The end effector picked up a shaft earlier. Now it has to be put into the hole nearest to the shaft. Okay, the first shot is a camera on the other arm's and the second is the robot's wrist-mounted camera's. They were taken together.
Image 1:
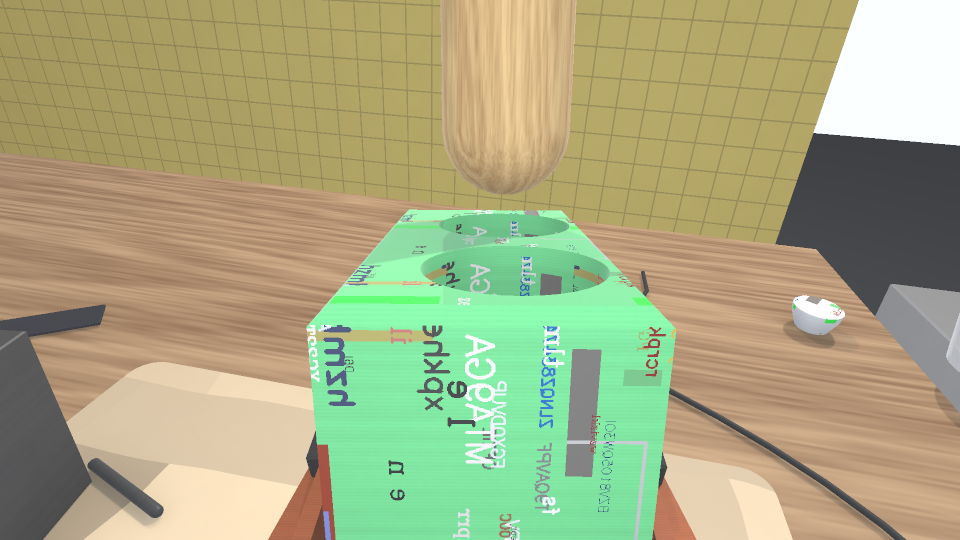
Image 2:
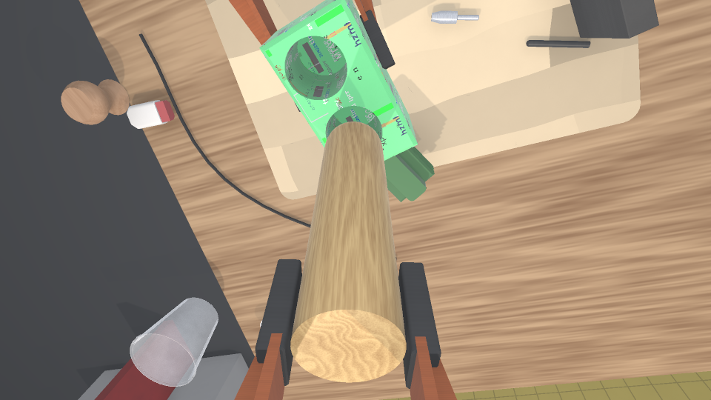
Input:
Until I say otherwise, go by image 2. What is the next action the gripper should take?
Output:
It's lined up and straight, so push it straight in.
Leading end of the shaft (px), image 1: [504, 193]
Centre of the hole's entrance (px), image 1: [503, 224]
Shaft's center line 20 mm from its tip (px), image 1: [505, 111]
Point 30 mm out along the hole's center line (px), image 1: [506, 103]
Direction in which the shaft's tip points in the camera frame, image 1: [-0.01, 0.96, 0.27]
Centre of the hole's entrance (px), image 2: [354, 133]
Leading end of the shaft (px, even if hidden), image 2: [353, 139]
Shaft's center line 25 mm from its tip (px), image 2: [353, 159]
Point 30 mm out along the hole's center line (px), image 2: [353, 156]
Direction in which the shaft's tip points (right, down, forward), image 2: [0.01, -0.54, 0.84]
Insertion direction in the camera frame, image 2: [0.01, -0.54, 0.84]
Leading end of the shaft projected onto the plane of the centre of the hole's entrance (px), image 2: [354, 133]
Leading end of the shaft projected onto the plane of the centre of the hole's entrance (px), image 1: [503, 224]
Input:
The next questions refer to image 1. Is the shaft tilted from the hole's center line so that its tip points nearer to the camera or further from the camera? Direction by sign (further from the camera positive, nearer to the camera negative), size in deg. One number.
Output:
0.0
